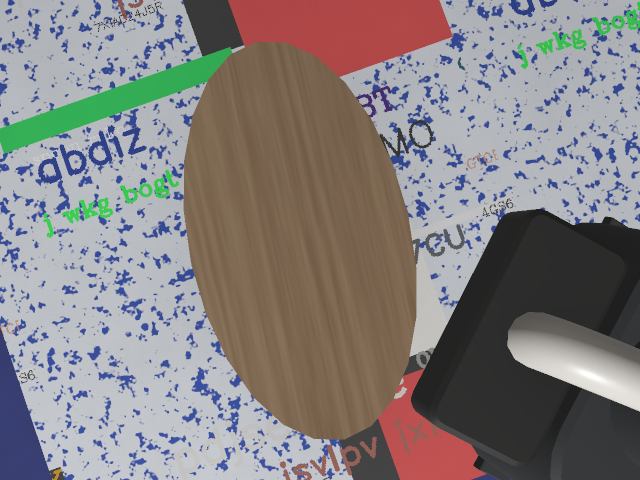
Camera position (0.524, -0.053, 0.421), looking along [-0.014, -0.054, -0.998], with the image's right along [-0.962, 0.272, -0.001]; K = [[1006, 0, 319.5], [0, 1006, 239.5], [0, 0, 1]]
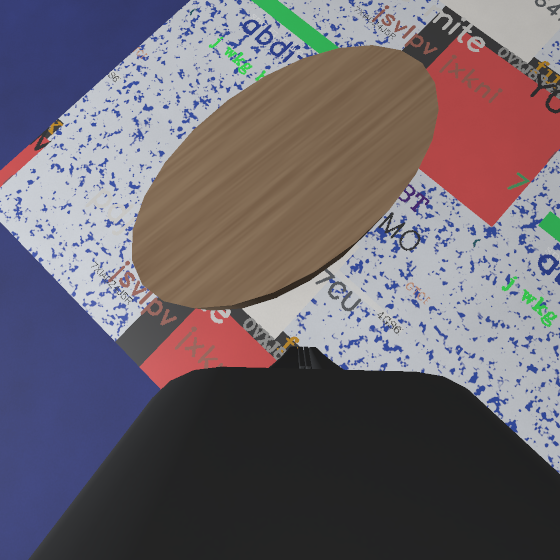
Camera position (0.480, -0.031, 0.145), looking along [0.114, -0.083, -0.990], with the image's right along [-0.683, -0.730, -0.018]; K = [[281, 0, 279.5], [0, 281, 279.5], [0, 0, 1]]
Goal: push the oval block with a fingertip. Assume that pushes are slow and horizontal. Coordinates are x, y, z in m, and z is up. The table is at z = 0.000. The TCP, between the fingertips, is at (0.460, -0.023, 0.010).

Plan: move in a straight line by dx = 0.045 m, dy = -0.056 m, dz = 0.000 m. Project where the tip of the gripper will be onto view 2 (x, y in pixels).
(321, 215)

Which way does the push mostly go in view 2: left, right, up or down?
up

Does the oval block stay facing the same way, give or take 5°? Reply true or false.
false
